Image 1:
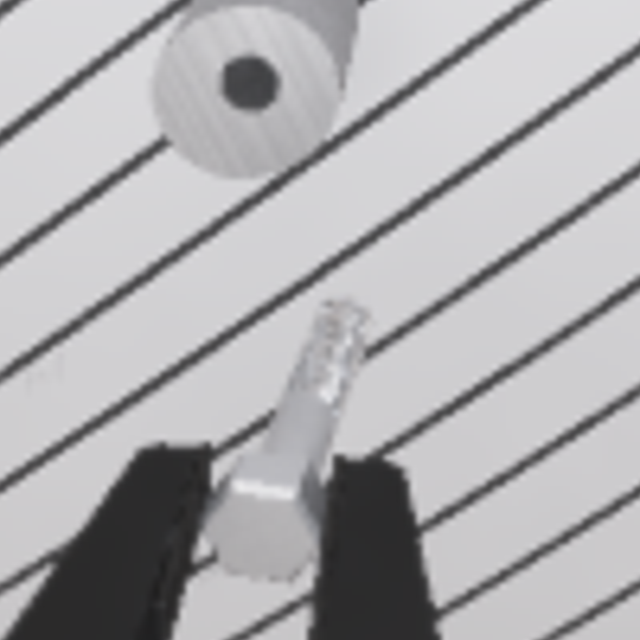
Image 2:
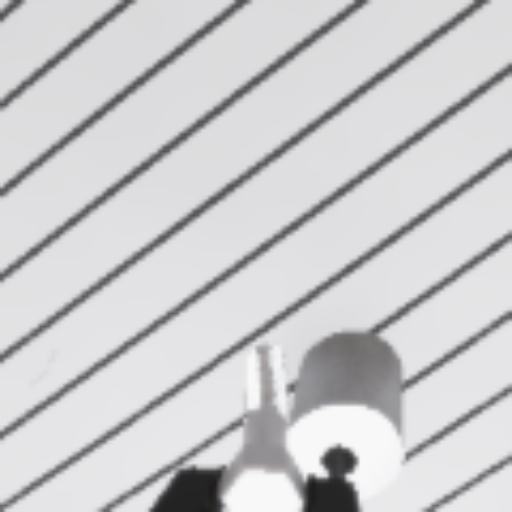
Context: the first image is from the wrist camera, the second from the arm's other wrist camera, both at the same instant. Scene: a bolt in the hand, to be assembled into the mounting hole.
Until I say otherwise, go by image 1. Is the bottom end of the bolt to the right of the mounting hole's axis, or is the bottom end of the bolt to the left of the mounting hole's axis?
right

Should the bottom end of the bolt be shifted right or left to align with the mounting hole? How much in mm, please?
15.7 mm left

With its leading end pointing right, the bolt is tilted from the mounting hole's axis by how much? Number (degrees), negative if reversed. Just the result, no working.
5

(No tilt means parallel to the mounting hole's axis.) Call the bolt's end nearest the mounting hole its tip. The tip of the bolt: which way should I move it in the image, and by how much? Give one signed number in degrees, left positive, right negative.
5°

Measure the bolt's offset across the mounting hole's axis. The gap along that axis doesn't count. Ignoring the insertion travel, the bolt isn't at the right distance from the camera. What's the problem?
It's too far from the camera.

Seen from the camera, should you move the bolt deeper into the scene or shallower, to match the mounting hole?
Shallower

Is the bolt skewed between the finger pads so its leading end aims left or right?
right
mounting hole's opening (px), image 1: (249, 83)
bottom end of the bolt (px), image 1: (345, 320)
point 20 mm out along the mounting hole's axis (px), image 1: (222, 150)
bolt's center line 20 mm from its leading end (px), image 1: (309, 412)
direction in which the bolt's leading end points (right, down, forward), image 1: [0.11, -0.19, 0.97]
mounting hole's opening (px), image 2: (339, 461)
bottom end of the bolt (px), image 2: (267, 359)
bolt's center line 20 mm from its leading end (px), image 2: (265, 419)
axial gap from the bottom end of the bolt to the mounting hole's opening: 8.9 mm
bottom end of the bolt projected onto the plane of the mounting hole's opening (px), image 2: (273, 336)
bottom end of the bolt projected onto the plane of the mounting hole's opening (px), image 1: (351, 284)
